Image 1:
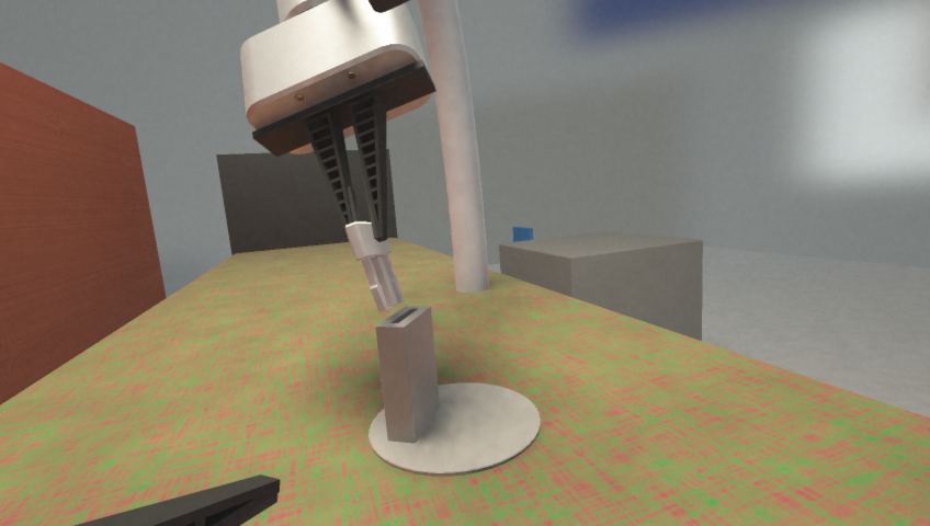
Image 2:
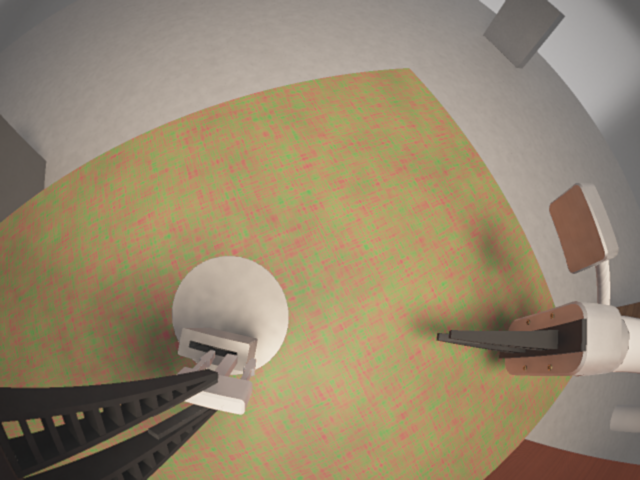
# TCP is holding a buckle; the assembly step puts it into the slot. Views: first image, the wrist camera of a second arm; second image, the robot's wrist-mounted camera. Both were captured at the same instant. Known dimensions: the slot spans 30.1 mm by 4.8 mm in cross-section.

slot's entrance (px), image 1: [405, 315]
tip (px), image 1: [392, 306]
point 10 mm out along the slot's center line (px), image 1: [403, 298]
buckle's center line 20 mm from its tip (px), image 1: [380, 271]
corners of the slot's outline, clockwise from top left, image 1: [390, 323], [411, 308], [418, 308], [398, 323]
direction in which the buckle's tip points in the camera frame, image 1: [0.32, 0.95, 0.01]
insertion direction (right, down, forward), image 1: [0.07, 0.99, 0.15]
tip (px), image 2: [232, 358]
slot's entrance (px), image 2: [212, 350]
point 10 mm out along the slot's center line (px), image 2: [208, 351]
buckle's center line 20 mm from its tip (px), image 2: [222, 373]
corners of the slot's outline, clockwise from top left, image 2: [189, 339], [237, 352], [236, 360], [188, 347]
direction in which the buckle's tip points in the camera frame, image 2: [-0.04, 0.04, 1.00]
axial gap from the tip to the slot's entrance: 9 mm
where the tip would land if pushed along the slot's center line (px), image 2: [235, 356]
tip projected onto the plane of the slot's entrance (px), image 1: [394, 322]
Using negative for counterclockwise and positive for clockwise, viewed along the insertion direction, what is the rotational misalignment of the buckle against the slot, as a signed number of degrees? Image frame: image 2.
-4°
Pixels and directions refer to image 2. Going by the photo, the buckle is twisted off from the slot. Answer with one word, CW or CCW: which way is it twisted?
CCW
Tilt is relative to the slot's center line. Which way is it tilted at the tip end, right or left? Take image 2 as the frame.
right
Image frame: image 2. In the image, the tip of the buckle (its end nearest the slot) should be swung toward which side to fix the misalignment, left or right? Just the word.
left
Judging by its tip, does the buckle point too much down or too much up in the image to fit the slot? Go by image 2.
up
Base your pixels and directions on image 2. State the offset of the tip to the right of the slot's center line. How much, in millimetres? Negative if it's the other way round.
14
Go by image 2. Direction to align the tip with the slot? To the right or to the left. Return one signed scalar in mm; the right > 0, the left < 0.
-14
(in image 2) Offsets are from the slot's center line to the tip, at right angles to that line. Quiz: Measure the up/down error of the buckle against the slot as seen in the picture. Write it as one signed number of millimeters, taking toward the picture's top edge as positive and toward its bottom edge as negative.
-3 mm
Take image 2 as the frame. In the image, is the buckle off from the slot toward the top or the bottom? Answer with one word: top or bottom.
bottom
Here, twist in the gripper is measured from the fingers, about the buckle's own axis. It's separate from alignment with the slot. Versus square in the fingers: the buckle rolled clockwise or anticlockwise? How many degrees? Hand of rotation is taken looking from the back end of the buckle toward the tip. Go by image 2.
clockwise, 4°
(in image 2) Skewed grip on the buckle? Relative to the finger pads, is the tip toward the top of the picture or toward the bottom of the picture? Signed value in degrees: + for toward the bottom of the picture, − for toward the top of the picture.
0
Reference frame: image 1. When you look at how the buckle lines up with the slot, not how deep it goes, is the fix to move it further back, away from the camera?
Yes
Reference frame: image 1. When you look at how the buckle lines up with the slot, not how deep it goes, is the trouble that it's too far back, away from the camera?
No
